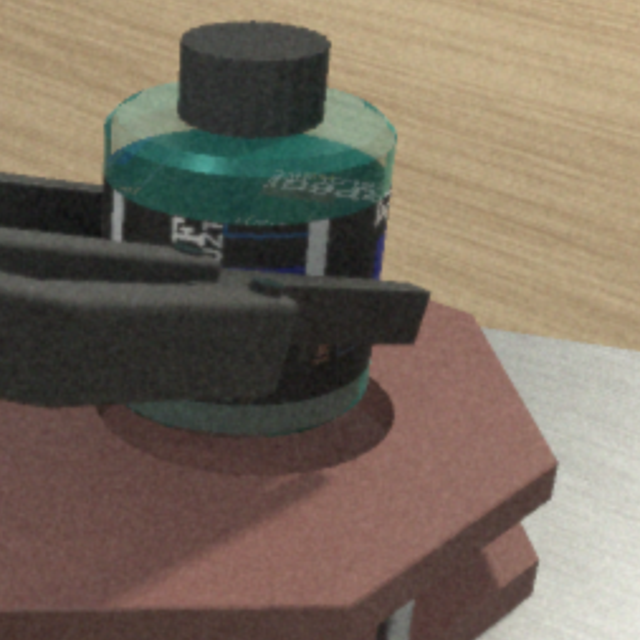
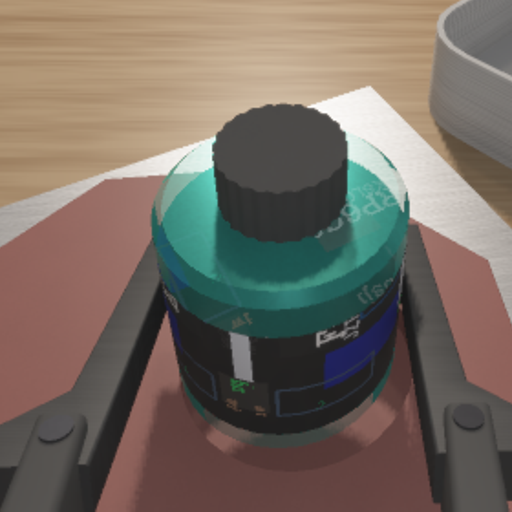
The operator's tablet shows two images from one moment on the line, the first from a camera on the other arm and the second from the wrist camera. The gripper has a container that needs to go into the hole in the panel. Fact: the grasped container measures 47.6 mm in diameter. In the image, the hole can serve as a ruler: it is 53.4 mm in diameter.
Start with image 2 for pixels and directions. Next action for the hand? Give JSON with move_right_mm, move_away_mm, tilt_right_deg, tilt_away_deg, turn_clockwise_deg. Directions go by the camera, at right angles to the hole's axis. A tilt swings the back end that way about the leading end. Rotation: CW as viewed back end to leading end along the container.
{"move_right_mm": 2.3, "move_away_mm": 1.0, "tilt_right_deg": 0, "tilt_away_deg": 0, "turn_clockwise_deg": 0}
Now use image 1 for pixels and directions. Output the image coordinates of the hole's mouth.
[243, 402]
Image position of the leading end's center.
[232, 380]
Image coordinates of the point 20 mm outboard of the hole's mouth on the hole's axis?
[251, 298]
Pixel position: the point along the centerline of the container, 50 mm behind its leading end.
[251, 101]
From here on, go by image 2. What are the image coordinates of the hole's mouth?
[299, 350]
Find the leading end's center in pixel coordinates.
[288, 345]
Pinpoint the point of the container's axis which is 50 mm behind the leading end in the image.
[282, 185]
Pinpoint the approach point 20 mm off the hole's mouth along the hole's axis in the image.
[297, 295]
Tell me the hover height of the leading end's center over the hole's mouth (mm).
4 mm
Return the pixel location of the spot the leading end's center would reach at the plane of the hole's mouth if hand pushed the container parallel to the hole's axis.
[289, 355]
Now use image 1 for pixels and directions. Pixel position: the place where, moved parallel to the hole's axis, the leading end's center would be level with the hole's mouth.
[230, 399]
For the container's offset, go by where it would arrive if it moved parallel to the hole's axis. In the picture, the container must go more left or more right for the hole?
More right
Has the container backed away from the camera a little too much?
Yes
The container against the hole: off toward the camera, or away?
away
